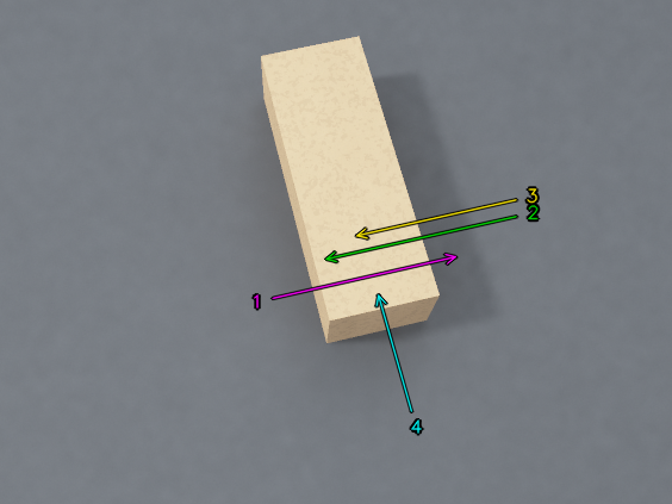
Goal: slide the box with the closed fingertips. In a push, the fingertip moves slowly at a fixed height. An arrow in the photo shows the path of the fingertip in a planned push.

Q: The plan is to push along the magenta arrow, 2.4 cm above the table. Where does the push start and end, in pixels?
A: From (272, 298) to (455, 256)

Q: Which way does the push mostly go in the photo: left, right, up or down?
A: right

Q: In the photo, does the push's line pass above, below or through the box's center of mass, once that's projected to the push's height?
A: Below it

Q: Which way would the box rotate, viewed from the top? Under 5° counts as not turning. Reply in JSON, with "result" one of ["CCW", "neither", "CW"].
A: {"result": "CCW"}
